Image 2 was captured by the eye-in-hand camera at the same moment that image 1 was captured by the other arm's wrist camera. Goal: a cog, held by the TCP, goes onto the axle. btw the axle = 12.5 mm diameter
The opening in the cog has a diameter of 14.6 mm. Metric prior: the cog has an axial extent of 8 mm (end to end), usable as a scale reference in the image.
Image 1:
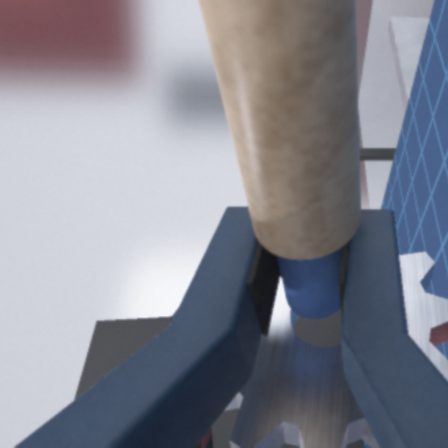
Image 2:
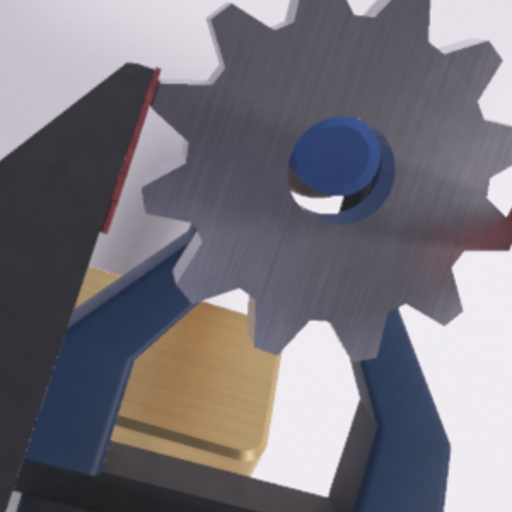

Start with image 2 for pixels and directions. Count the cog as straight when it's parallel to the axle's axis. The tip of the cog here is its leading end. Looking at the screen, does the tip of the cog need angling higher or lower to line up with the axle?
Lower
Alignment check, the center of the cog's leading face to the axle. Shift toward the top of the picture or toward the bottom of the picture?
Up
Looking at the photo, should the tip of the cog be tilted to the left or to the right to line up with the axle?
To the right.
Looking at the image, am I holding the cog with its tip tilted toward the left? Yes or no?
Yes
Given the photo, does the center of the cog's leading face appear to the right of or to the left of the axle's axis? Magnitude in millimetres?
Left, 1.9 mm
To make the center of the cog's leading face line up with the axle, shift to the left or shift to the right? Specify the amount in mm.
Right, 1.9 mm
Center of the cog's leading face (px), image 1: (327, 311)
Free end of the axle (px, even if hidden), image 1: (318, 294)
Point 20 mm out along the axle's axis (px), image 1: (325, 345)
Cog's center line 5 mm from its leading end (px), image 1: (326, 326)
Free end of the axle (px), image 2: (340, 154)
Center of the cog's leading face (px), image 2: (330, 162)
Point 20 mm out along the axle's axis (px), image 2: (363, 165)
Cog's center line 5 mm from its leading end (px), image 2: (337, 167)
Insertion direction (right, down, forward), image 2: [-0.14, -0.07, 0.99]
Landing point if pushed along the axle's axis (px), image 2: (327, 160)
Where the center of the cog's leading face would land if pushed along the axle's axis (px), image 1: (325, 301)
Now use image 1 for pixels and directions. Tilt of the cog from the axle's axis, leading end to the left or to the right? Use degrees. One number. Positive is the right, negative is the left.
+4
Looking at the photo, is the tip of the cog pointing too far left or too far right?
It's pointing too far right.
